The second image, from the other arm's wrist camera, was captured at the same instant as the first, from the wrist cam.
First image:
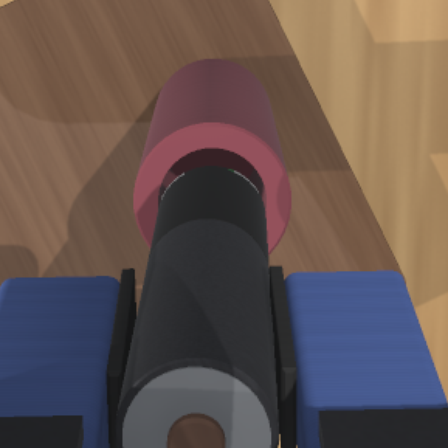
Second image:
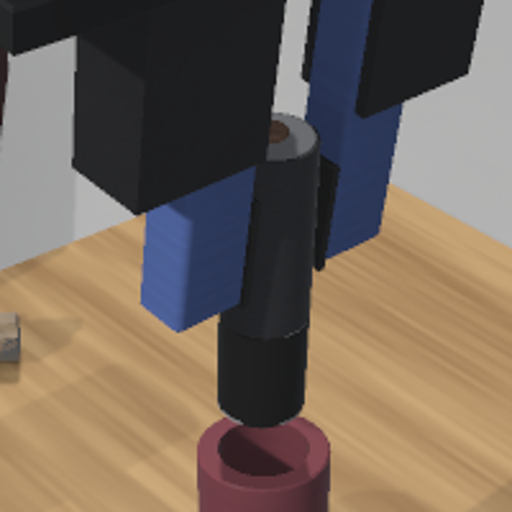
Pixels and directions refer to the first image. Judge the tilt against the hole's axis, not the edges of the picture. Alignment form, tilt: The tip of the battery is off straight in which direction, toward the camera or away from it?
The tip is off straight by 4.1° toward the camera.
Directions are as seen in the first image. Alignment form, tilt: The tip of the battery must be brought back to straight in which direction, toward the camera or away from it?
The tip must be brought back 4.1° away from the camera.
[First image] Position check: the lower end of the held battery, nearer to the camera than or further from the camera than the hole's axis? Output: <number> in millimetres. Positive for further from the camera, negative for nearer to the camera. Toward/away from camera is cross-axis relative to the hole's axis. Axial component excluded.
-0.7
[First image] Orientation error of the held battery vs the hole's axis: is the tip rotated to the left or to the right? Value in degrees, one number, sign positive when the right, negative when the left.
+1.3
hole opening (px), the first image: [212, 201]
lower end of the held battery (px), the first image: [212, 217]
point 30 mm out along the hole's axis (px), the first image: [211, 280]
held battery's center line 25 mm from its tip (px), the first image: [205, 304]
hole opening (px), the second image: [263, 447]
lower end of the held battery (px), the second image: [260, 401]
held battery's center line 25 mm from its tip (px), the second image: [265, 276]
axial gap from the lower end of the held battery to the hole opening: 9.2 mm
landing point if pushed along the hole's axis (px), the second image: [260, 445]
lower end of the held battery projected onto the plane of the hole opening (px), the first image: [212, 196]
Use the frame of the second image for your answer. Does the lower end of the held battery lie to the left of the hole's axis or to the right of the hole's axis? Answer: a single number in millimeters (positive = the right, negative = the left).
-0.5
